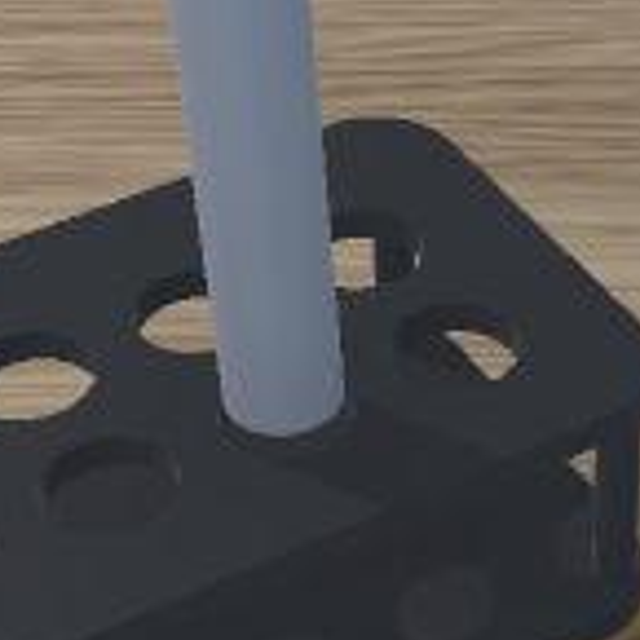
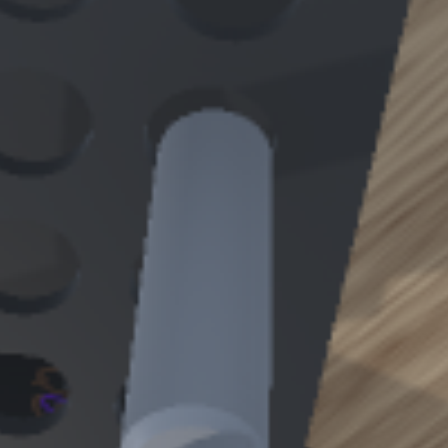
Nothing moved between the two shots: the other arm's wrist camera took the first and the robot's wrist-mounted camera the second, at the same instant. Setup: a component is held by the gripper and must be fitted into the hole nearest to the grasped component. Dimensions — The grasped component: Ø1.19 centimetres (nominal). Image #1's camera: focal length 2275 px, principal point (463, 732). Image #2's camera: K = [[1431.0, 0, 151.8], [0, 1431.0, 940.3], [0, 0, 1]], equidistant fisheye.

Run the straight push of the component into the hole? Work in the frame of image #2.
Yes. It's lined up and straight, so slide it straight in.
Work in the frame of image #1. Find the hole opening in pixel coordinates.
(285, 413)
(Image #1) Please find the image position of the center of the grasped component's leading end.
(284, 404)
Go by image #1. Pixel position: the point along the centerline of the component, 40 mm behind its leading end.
(244, 46)
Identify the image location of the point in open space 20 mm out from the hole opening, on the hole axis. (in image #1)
(268, 249)
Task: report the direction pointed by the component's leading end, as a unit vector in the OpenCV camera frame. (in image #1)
[0.03, 0.66, 0.75]
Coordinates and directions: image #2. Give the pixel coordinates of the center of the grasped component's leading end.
(215, 152)
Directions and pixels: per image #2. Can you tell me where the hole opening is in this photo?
(209, 142)
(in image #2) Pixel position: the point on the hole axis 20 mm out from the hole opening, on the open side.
(203, 237)
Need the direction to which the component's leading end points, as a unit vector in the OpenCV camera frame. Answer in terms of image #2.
[0.06, -0.87, 0.49]
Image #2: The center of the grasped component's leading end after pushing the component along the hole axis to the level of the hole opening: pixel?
(215, 145)
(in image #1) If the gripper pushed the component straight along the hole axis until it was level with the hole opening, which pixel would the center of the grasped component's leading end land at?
(286, 417)
